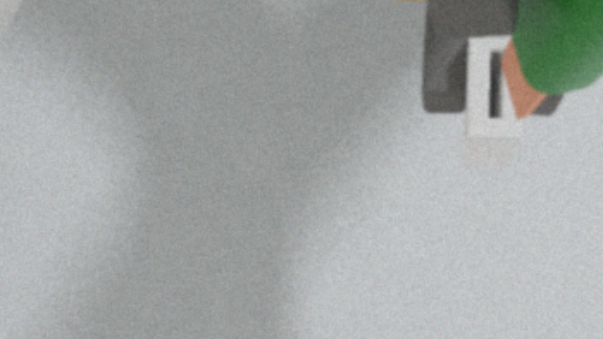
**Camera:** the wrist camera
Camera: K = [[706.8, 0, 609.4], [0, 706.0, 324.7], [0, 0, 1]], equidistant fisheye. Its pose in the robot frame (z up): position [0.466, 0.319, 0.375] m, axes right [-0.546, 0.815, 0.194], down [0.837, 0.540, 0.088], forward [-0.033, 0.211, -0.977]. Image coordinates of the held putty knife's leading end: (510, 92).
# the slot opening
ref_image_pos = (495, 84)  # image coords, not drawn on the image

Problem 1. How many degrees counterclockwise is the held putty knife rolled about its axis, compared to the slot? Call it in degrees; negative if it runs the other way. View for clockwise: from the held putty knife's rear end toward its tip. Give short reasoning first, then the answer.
Across its tip, its midline runs from (502, 64) to (518, 120)
Matched to the slot, that would run from (510, 63) to (509, 121)
So it's rolled about 17° counterclockwise
So: 17
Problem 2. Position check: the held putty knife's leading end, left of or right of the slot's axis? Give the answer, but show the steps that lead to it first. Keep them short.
Tip at (510, 92), slot at (495, 84)
Gap along the axis ≈ 11.9 mm
Pushed straight in, it lands at (506, 103)
Its miss has a component of 11.9 px right
Scale that way ≈ 4.02 px/mm
Offset = 11.9 / 4.02 = 3.0 mm
So: right
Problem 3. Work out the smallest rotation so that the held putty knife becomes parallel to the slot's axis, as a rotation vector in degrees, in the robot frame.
[3, 4, 0]
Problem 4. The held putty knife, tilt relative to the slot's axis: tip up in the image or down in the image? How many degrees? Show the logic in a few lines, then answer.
Tip at (510, 92)
50 mm back along its center line: (561, 15)
If it were straight, that would be at (535, 22)
The difference has a component of 8.7 px up in the image
At about 5.59 px/mm, that's 8.7 / 5.59 = 1.6 mm
Its rear end leans asin(1.6 / 50) = 2° that way, so its tip points down in the image
So: 2° down
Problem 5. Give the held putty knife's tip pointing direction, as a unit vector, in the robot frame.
[0.09, -0.08, -0.99]
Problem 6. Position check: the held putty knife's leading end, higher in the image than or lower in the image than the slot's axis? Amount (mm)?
4.9 mm lower
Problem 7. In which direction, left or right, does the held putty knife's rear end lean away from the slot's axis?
right
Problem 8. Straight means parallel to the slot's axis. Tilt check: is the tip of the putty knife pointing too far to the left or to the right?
left
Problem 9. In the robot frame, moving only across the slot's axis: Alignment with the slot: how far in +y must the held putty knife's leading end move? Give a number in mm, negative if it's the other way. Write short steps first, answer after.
Move right ≈ -2.9 mm, along [-0.56, 0.83, -0.02]
Move down in the image ≈ -4.9 mm, along [0.83, 0.56, 0.00]
y: -2.9 × 0.83 + -4.9 × 0.56 = -5.2 mm
So: -5.2
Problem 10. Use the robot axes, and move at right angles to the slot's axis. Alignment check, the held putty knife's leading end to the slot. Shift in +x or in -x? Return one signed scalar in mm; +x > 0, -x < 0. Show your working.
Move right ≈ -2.9 mm, along [-0.56, 0.83, -0.02]
Move down in the image ≈ -4.9 mm, along [0.83, 0.56, 0.00]
x: -2.9 × -0.56 + -4.9 × 0.83 = -2.4 mm
So: -2.4
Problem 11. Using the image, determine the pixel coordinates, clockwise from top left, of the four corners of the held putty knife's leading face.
(500, 64), (503, 64), (519, 119), (517, 120)
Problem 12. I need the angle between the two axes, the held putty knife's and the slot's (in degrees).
5
